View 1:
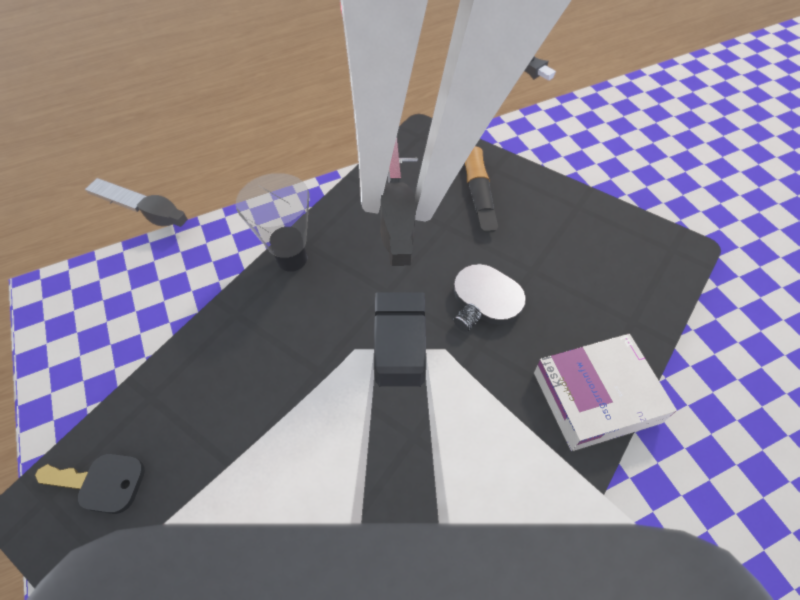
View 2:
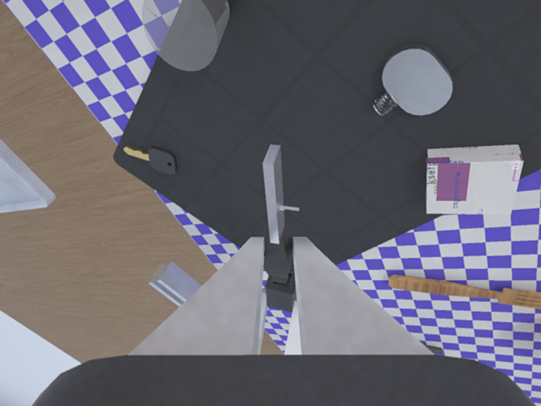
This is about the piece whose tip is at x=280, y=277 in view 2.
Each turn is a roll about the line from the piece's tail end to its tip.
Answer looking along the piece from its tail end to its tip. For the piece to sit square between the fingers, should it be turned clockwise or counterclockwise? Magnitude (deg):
Counterclockwise, 13°
